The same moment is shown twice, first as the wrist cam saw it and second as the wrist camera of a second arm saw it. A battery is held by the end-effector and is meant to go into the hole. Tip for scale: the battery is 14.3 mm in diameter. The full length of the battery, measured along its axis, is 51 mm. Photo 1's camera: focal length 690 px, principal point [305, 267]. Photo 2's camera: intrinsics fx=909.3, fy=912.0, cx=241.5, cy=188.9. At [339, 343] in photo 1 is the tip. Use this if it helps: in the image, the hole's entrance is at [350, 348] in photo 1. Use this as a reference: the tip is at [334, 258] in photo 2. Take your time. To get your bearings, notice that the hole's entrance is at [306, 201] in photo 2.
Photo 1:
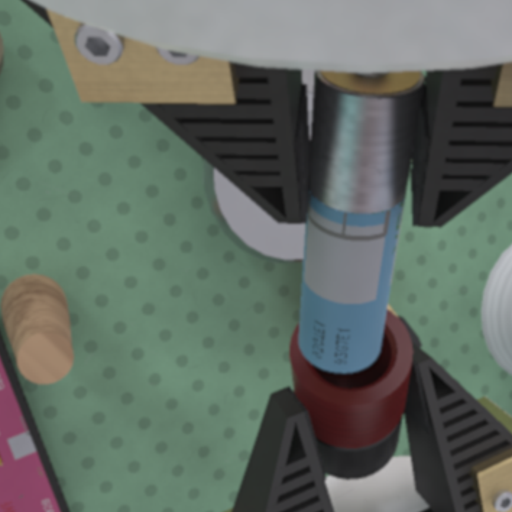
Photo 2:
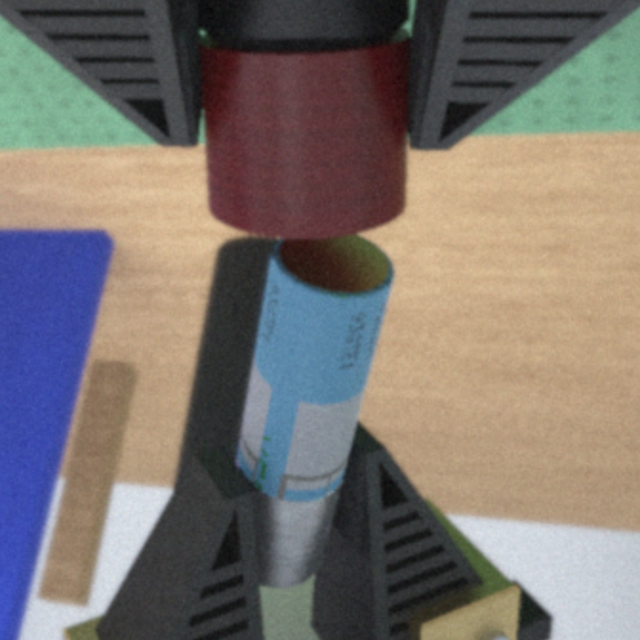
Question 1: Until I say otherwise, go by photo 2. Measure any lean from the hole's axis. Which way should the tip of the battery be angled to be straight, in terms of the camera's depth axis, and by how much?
Away from the camera, 10.4°
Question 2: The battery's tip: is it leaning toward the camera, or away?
toward
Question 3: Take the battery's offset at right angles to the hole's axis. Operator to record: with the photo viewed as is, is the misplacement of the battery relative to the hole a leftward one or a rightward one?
Rightward
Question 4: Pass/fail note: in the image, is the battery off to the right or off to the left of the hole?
Off to the right
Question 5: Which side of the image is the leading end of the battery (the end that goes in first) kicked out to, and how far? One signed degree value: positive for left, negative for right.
-10.3°
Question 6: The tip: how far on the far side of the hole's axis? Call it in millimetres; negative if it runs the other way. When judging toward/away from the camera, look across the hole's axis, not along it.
-2
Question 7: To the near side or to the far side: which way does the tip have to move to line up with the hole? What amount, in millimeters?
far side, 2 mm
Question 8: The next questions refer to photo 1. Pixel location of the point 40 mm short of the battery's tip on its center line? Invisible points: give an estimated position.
[362, 140]
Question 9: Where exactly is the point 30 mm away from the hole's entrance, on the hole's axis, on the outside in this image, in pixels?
[352, 247]
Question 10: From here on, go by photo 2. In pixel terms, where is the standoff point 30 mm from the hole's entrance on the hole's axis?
[311, 426]
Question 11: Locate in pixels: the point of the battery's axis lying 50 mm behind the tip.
[272, 545]
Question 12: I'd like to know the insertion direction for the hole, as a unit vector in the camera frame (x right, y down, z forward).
[-0.04, -0.94, -0.33]
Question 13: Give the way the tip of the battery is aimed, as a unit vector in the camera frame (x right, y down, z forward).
[0.12, -0.86, -0.50]
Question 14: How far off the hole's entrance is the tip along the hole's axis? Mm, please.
6 mm
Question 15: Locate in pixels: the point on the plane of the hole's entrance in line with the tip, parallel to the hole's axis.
[333, 205]
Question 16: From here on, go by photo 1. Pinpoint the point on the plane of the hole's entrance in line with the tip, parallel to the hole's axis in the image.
[339, 361]
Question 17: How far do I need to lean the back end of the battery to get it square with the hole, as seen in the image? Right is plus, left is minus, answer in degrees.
-4.6°
